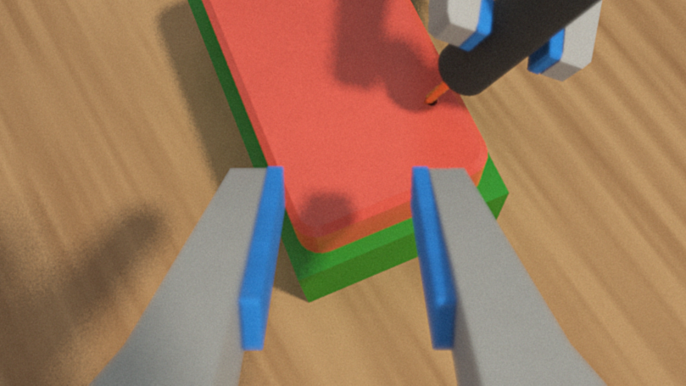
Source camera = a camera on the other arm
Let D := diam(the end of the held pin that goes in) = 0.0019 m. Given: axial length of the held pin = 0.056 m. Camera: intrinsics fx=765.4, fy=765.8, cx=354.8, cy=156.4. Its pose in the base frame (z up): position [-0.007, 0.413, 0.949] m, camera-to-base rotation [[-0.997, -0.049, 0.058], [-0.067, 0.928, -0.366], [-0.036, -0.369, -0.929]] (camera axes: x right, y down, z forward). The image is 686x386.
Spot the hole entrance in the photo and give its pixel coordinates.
(431, 100)
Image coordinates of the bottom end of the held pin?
(424, 103)
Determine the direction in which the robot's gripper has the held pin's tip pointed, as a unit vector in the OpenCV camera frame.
[-0.34, 0.30, 0.89]
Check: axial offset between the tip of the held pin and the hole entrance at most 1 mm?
Yes
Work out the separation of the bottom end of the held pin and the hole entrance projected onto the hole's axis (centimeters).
0.02 cm
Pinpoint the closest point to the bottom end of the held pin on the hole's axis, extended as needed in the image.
(431, 99)
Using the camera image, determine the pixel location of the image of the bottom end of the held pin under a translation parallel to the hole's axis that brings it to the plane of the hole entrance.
(423, 104)
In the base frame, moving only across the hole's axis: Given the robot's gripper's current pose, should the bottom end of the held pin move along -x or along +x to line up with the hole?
-x
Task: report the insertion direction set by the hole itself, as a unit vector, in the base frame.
[0.00, 0.00, -1.00]
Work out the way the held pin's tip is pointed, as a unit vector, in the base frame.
[0.37, -0.03, -0.93]
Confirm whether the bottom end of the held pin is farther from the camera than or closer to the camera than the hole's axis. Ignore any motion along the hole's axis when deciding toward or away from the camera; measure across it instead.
Closer
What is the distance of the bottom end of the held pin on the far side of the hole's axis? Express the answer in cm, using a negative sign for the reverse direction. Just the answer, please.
-0.11
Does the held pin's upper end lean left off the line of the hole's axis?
No
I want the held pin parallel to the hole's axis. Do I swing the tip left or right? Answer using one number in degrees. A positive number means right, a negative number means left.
22
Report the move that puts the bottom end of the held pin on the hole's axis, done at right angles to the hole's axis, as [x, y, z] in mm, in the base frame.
[-1.6, -0.9, 0.0]
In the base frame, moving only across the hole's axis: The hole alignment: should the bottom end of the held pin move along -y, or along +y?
-y
